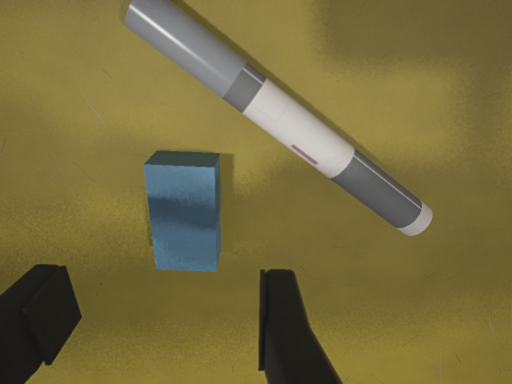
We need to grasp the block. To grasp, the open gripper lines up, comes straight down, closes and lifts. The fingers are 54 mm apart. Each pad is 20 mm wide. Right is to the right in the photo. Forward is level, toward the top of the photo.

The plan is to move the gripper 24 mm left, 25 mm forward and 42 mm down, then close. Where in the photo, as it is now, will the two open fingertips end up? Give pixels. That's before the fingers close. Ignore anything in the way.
[53, 161] and [196, 163]

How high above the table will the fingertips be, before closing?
22 mm

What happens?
The fingers miss it, and close on air.

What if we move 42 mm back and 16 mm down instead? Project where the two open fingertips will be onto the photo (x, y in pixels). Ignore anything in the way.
[123, 343] and [259, 347]

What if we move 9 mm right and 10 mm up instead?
[89, 319] and [293, 324]

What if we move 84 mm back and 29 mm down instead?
[149, 380] and [259, 383]

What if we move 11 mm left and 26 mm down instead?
[81, 241] and [229, 244]

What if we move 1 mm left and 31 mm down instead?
[115, 232] and [257, 235]

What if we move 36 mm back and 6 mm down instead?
[108, 356] and [259, 359]
